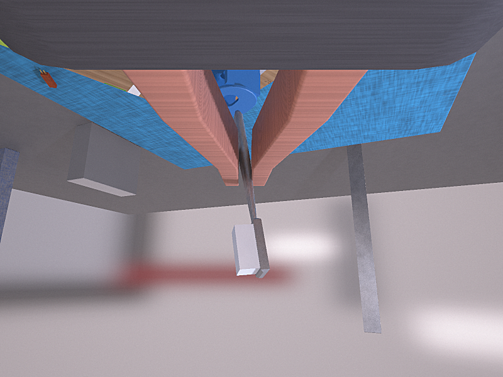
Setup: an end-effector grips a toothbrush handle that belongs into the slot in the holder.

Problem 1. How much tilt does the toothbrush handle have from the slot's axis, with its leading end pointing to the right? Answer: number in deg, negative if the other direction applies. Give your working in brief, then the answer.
Leading end at (237, 113)
50 mm back along its center line: (247, 181)
If it were straight, that would be at (236, 192)
The difference has a component of 10.8 px to the right
At about 1.81 px/mm, that's 10.8 / 1.81 = 6.0 mm
Its rear end leans asin(6.0 / 50) = 7° that way, so its leading end points to the left
=> -7
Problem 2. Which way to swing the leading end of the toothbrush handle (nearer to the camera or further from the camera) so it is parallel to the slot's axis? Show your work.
If it were straight, the toothbrush handle would be seen about 61° from end-on
It's seen about 45° from end-on
Its rear end leans 61 - 45 = 16° nearer to the camera, so its leading end points further from the camera
=> Nearer
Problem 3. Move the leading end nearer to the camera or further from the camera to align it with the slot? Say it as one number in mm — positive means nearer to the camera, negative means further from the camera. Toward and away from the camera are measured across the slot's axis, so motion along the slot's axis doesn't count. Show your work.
Leading end at (237, 113), slot at (228, 100)
Gap along the axis ≈ 13.5 mm
Pushed straight in, it lands at (237, 94)
Its miss has a component of 6.7 px nearer to the camera
Scale that way ≈ 0.86 px/mm
Offset = 6.7 / 0.86 = 7.8 mm
=> -7.8
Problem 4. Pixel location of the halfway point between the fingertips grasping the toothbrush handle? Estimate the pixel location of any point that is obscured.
(244, 167)
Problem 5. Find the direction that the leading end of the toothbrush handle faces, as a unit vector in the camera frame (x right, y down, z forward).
[-0.13, -0.85, 0.51]
